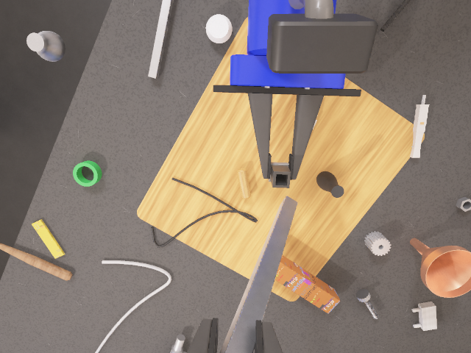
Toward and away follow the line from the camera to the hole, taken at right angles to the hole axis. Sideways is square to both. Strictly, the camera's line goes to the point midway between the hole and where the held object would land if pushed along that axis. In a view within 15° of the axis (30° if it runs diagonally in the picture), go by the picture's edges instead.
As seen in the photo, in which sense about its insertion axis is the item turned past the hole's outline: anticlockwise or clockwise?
clockwise

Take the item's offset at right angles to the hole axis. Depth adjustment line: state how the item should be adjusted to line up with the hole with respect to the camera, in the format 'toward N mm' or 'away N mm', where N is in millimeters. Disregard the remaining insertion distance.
toward 3.5 mm

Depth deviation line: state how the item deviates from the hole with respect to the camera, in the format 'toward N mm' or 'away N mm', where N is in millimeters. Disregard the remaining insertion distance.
away 3.5 mm

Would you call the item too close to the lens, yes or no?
No

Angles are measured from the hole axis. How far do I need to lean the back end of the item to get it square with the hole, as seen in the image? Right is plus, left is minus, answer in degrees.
18°

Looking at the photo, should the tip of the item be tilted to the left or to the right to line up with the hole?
To the left.

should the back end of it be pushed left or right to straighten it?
right

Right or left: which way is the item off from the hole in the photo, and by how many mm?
Left, 1.6 mm

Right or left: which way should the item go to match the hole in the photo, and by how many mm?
Right, 1.6 mm

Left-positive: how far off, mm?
1.6 mm

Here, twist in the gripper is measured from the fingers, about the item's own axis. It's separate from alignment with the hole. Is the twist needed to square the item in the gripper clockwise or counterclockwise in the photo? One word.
counterclockwise
